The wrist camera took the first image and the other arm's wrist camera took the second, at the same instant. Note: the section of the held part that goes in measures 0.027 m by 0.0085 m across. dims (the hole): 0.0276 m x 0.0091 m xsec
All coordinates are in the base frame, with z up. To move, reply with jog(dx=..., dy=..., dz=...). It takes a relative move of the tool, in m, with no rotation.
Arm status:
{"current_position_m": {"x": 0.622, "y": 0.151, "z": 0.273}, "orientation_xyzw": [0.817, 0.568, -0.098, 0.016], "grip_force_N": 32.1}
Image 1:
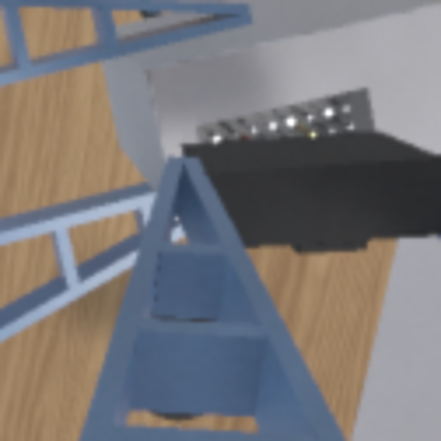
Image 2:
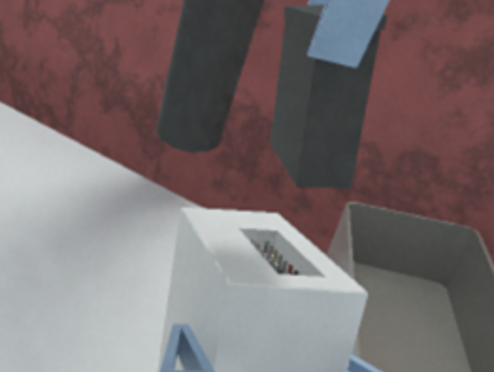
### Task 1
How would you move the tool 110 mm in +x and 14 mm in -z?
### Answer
jog(dx=0.110, dy=0.000, dz=-0.014)
